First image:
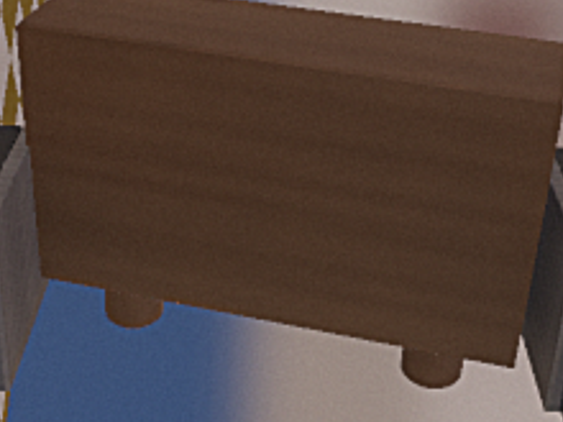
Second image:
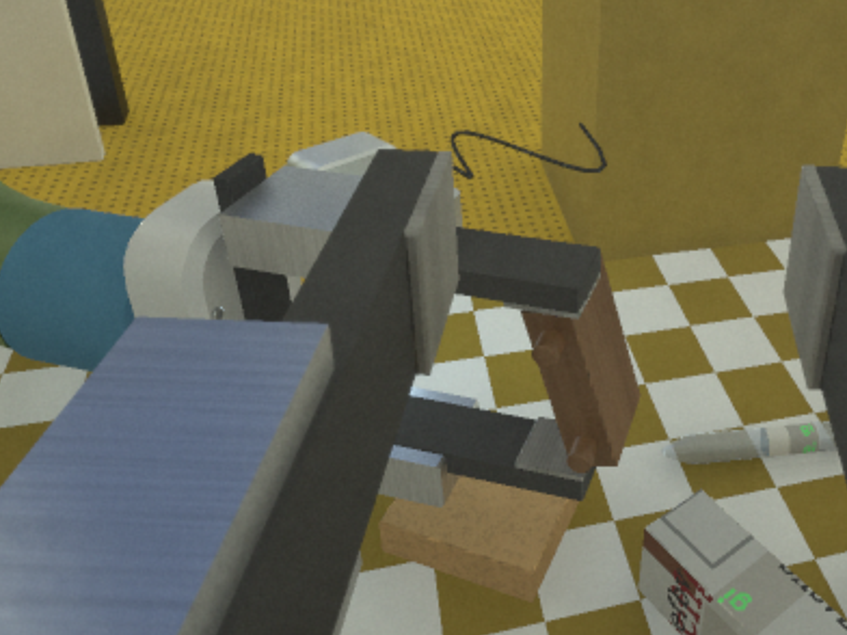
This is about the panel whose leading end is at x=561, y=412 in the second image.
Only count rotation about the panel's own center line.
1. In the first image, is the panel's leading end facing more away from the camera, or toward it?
away

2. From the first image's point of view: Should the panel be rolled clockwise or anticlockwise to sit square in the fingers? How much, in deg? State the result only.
anticlockwise, 13.6°
